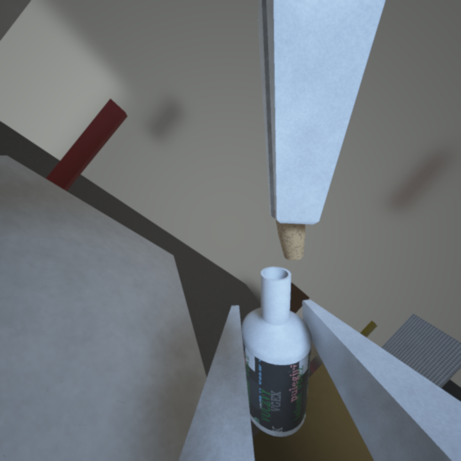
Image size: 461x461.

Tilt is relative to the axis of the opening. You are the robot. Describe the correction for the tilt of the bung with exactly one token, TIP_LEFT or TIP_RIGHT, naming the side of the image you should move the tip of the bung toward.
TIP_LEFT

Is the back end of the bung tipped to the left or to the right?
left

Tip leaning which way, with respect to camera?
Away from the camera.

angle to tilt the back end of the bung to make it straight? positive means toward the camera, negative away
-15°
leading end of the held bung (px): (293, 254)
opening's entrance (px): (275, 273)
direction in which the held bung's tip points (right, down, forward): [0.23, 0.86, 0.46]
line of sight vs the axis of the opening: 62°
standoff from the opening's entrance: 11.2 mm
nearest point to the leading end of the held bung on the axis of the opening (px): (275, 254)
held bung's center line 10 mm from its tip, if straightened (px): (294, 237)
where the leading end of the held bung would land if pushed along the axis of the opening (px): (292, 273)
